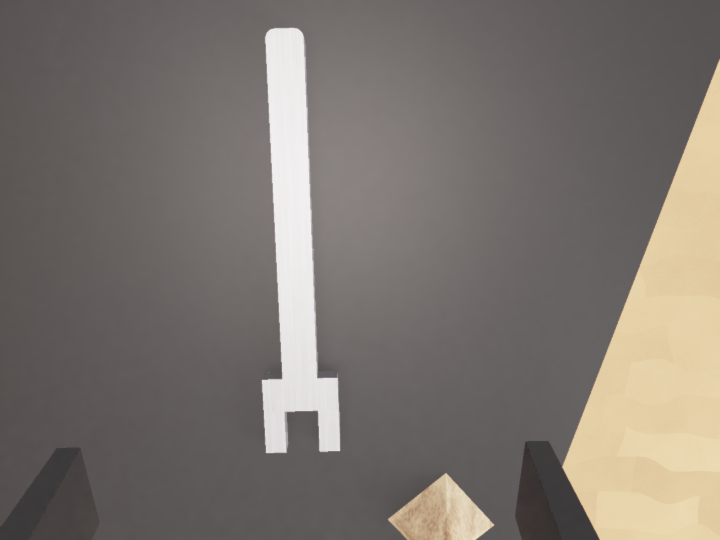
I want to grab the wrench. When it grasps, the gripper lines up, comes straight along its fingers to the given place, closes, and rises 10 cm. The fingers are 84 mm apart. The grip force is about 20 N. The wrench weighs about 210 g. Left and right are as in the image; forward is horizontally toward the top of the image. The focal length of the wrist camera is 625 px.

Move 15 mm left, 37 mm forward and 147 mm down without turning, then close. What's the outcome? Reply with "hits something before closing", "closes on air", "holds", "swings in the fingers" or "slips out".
holds
